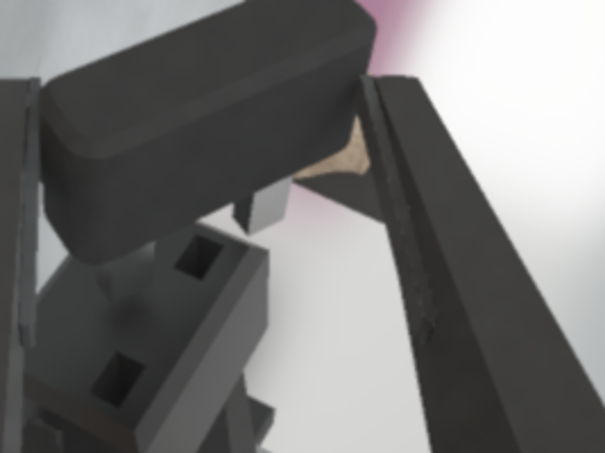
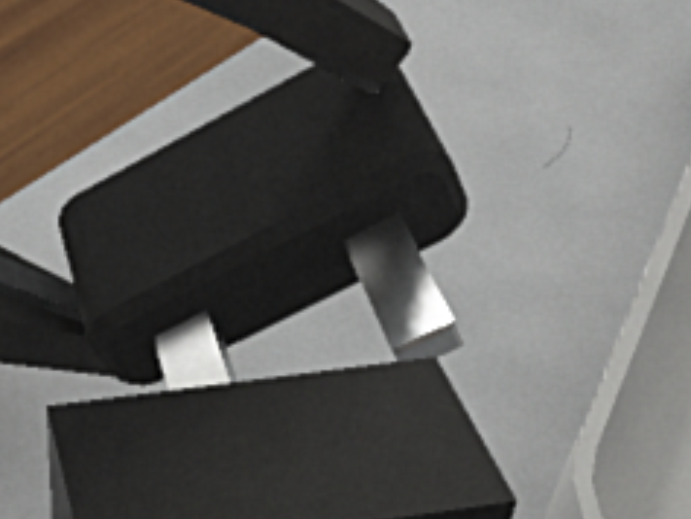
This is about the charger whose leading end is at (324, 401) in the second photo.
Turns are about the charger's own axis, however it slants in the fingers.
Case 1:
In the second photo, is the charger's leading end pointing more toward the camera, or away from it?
toward
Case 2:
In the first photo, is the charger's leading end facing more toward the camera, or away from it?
away
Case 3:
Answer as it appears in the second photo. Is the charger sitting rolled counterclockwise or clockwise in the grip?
clockwise
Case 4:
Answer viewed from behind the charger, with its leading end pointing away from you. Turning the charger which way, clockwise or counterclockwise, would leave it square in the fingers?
clockwise
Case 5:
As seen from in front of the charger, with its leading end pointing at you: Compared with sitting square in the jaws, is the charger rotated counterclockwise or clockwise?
clockwise
